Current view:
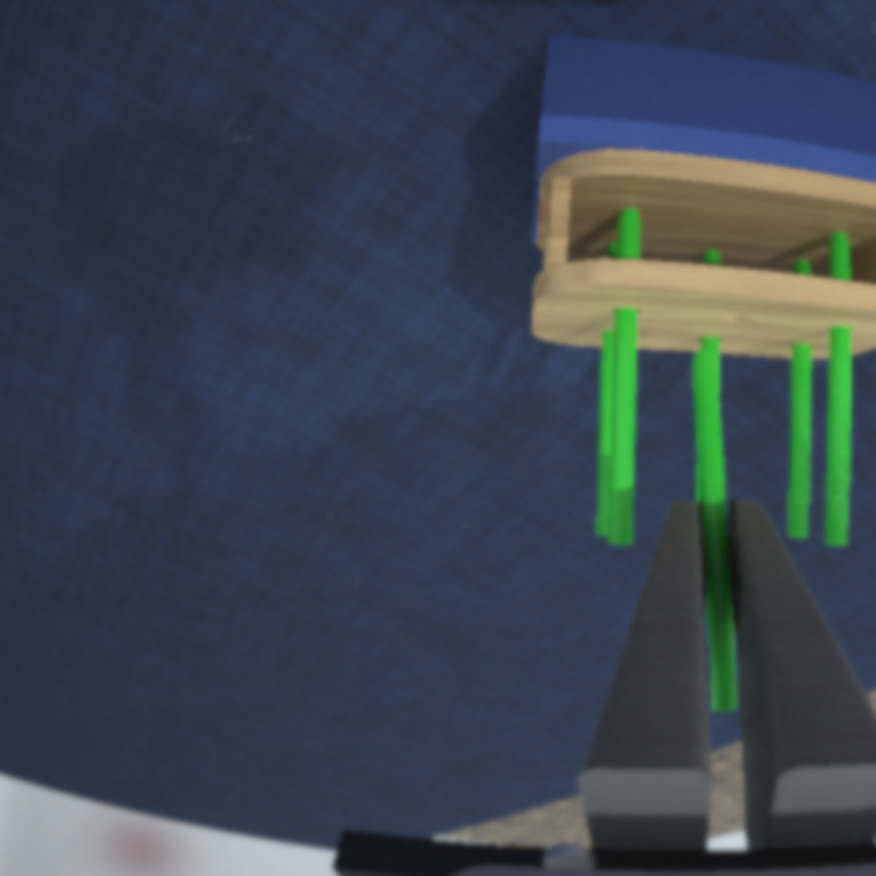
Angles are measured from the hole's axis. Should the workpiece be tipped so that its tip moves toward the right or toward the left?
Its tip should move toward the right.
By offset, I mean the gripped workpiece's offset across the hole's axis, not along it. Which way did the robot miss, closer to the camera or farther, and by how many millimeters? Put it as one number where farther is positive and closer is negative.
-7 mm
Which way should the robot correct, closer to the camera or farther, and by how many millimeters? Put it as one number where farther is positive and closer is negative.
+7 mm
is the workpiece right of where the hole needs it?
no
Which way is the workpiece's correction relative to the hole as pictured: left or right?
Right
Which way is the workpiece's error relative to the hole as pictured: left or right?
Left
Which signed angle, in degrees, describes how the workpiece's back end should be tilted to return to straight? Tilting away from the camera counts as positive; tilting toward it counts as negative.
+11°
